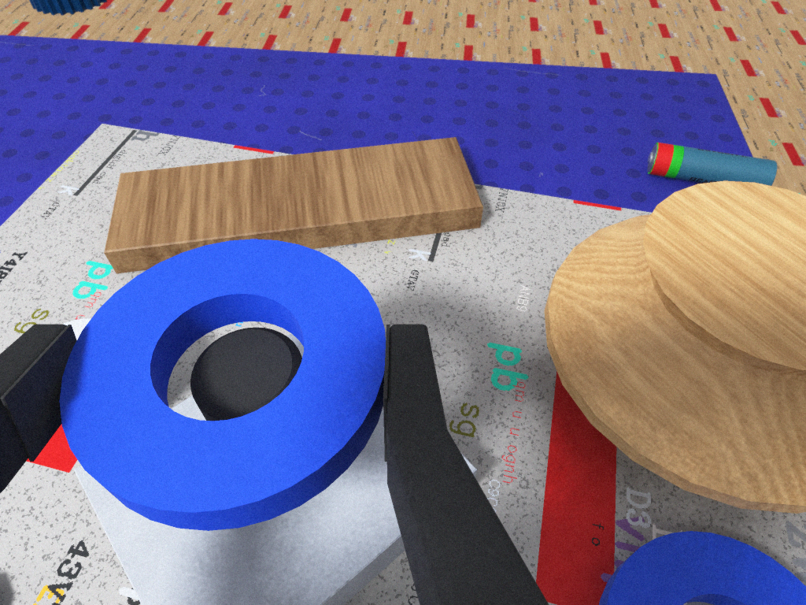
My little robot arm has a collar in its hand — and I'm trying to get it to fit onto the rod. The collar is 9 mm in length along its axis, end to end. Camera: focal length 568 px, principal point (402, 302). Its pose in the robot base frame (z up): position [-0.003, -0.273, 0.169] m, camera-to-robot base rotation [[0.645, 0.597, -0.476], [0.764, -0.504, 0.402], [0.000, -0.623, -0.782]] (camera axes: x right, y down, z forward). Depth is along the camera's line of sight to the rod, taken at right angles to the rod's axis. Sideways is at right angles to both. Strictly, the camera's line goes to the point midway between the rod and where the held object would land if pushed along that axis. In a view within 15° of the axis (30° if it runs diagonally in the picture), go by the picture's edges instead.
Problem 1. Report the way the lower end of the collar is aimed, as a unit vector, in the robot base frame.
[0.00, 0.01, -1.00]
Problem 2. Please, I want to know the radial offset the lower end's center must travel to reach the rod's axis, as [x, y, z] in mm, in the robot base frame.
[-3.0, 2.5, 0.0]
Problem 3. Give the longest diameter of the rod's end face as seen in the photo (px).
97 px
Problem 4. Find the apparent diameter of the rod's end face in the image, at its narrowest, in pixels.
76 px
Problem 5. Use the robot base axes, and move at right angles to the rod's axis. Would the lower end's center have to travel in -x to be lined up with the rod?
yes
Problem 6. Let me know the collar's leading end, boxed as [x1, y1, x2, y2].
[83, 268, 387, 530]
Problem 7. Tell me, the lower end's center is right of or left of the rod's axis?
left
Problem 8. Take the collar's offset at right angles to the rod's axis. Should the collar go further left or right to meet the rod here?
right
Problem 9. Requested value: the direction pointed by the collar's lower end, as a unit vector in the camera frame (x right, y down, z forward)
[0.01, 0.62, 0.78]
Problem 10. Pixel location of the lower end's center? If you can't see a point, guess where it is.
(239, 378)
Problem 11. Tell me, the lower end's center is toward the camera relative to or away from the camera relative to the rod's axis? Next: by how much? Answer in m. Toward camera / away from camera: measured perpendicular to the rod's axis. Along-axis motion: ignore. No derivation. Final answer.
toward, 0.003 m
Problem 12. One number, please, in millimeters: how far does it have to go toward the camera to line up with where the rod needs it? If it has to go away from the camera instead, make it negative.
-3 mm
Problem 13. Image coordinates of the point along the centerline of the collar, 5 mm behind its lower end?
(233, 364)
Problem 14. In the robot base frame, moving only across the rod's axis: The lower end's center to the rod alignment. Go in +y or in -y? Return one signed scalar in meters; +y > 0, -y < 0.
0.002
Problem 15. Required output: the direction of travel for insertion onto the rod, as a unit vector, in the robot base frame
[0.00, 0.00, -1.00]
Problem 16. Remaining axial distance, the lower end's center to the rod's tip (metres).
0.002 m
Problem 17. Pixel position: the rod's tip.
(245, 367)
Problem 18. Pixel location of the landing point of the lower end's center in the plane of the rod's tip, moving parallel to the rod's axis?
(242, 383)
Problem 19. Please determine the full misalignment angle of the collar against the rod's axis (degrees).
0°
